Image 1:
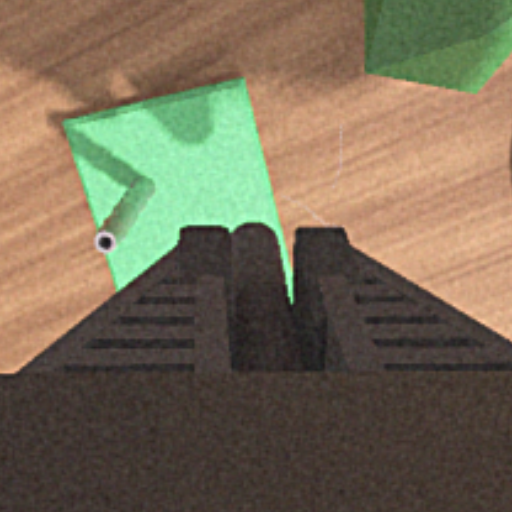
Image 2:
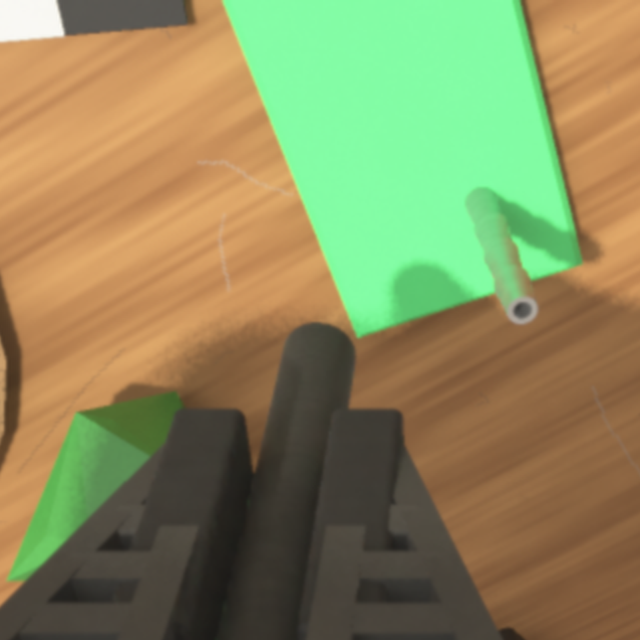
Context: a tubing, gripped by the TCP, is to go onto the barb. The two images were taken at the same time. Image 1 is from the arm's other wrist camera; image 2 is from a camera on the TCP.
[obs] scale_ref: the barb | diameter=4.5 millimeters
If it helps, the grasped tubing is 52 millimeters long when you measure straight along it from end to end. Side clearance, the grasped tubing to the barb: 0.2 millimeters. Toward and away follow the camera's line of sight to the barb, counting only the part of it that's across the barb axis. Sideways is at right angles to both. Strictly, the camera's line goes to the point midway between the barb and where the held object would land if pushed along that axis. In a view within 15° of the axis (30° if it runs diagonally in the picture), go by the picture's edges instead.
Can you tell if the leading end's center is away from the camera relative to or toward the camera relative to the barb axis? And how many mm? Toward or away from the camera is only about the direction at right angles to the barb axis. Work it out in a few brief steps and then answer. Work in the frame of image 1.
Image 1: leading end at (252, 246), barb at (105, 242)
Image 2: leading end at (320, 352), barb at (522, 310)
Let g be the gap along the axis, d the offset away from image 1's camera, and s the offset to the right in image 1
s ≈ 19.9 mm
In image 1 it looks -12.4 mm out along the axis: 0.41 g + 0.9 d - 0.13 s = -12.4
In image 2 it looks -3.8 mm out along the axis: 0.53 g - 0.59 d - 0.61 s = -3.8
Solving: g = 2.4 mm, d = -12.0 mm
So: 12.0 mm toward
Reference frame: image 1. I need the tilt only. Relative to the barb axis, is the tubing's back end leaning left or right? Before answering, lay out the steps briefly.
Leading end at (252, 246)
30 mm back along its center line: (263, 329)
If it were straight, that would be at (223, 328)
The difference has a component of 35.0 px right
At about 7.99 px/mm, that's 35.0 / 7.99 = 4.4 mm
Its back end leans asin(4.4 / 30) = 8° that way, so its leading end points left
So: right
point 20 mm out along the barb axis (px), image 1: (70, 291)
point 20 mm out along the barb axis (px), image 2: (559, 408)
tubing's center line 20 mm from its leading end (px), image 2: (299, 460)
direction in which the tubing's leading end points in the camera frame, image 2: [0.00, -0.65, 0.76]
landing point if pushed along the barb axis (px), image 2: (318, 340)
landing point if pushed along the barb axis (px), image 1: (254, 240)
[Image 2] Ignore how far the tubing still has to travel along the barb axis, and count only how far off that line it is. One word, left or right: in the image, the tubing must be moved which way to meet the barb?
right
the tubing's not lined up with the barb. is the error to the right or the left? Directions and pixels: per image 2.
to the left
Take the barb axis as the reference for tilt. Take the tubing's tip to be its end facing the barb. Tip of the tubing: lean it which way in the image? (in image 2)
Left
